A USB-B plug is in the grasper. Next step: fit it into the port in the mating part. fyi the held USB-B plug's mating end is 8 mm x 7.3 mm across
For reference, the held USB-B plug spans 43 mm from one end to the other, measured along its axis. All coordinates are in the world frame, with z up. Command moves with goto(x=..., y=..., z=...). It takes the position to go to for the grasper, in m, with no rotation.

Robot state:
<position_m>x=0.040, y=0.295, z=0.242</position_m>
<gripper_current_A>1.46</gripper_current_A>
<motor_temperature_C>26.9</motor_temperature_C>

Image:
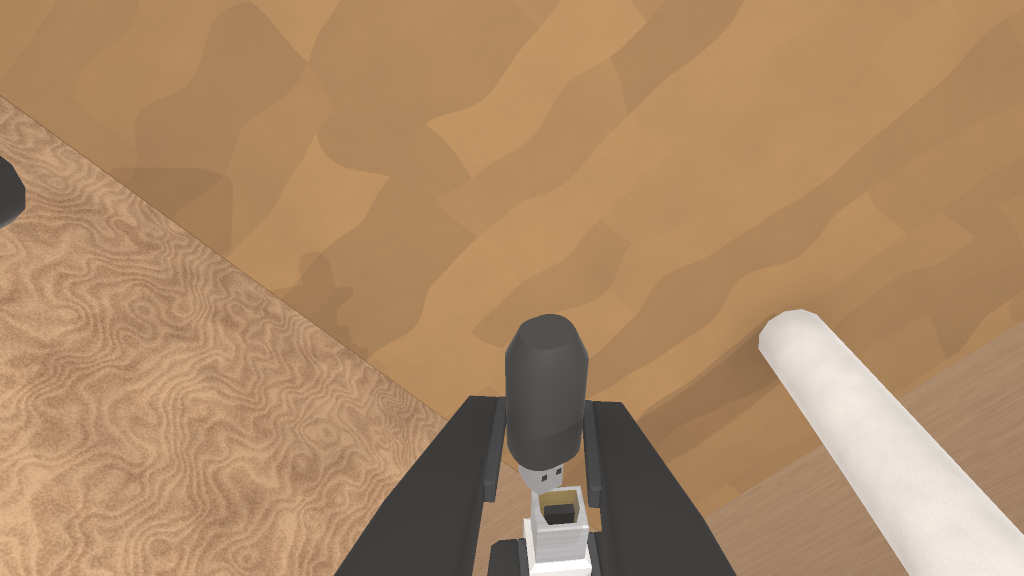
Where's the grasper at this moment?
x=0.040, y=0.295, z=0.242
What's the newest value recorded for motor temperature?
26.9 C
